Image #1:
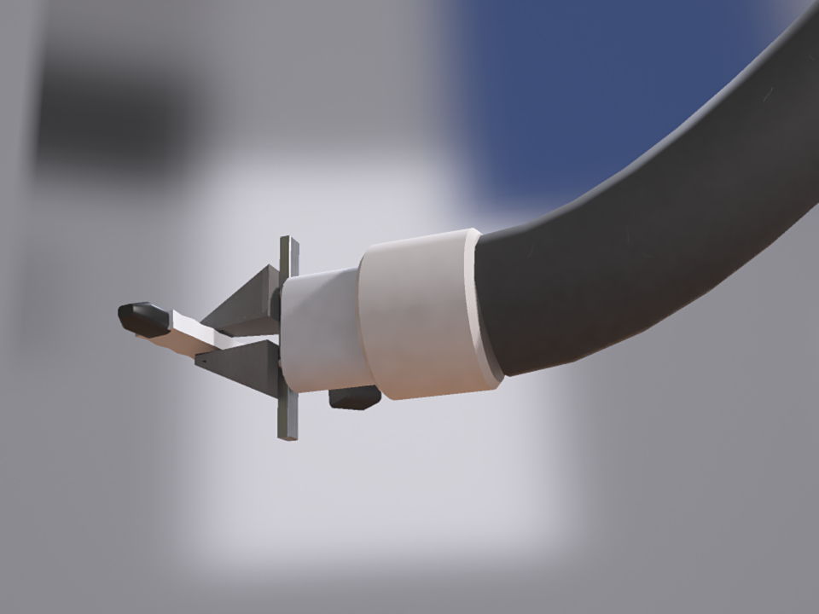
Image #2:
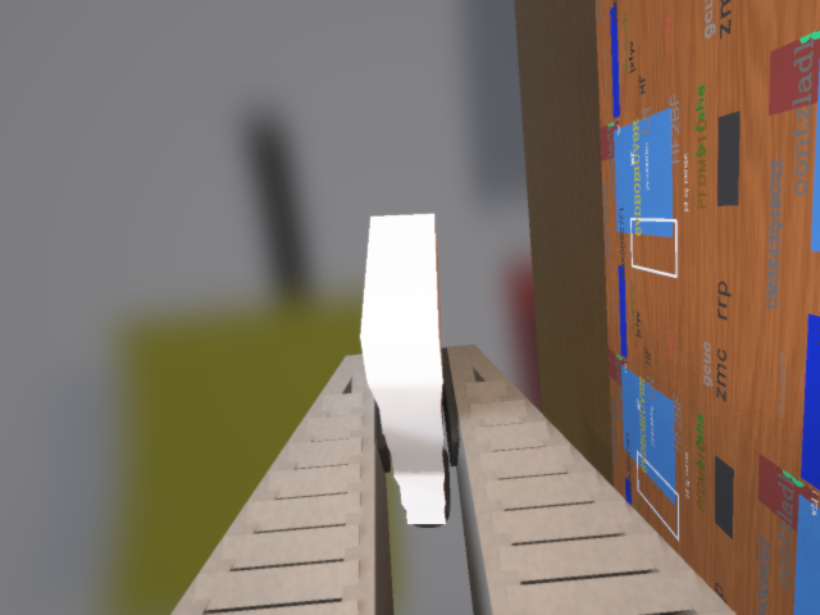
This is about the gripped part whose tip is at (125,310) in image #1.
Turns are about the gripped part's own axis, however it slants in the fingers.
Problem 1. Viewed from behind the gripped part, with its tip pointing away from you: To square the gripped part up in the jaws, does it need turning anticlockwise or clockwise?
anticlockwise
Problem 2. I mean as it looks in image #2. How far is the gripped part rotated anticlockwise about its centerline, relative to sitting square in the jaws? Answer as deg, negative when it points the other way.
-4.7
